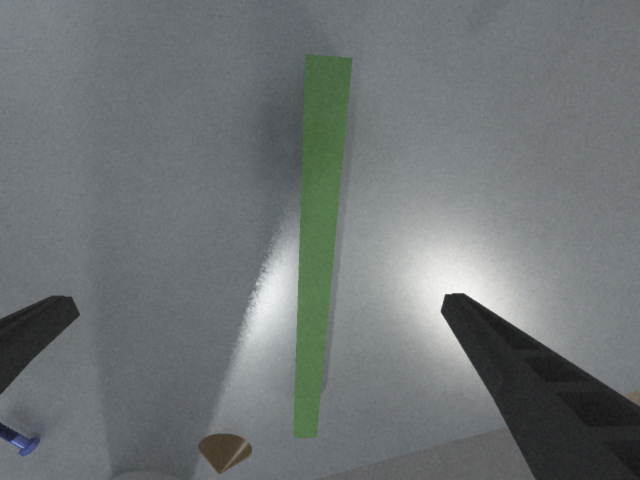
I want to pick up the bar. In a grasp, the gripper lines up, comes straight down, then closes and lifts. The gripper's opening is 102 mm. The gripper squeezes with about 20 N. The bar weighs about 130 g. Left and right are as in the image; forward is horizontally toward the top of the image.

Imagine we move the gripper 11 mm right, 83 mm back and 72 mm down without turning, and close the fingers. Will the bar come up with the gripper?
Yes

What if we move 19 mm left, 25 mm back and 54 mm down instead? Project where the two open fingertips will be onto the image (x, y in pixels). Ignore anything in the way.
(139, 274) and (348, 273)

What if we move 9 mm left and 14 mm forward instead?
(20, 262) and (418, 260)

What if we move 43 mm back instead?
(125, 404) and (418, 399)

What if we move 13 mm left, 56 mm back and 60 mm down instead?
(171, 315) and (355, 313)

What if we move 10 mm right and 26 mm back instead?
(139, 369) and (455, 365)

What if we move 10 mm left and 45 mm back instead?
(97, 408) and (389, 403)

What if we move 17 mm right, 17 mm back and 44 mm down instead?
(203, 270) and (431, 269)
